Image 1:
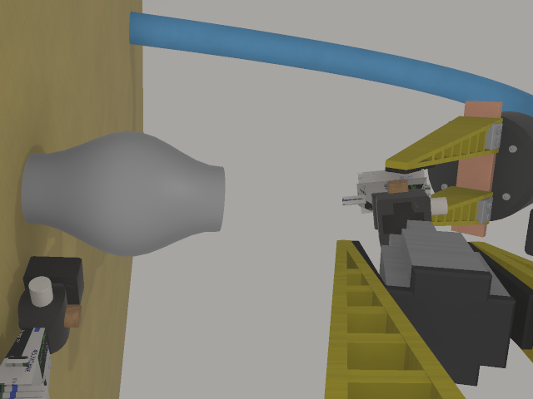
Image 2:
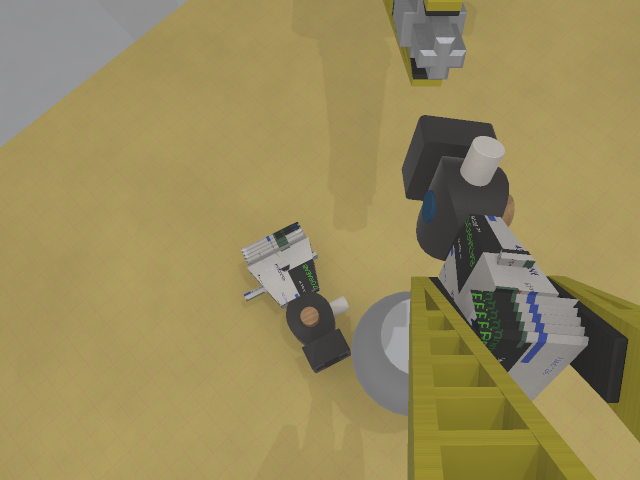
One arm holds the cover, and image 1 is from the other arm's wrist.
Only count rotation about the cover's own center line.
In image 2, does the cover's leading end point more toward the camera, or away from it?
away

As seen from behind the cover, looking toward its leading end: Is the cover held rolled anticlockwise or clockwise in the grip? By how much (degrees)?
clockwise, 8°
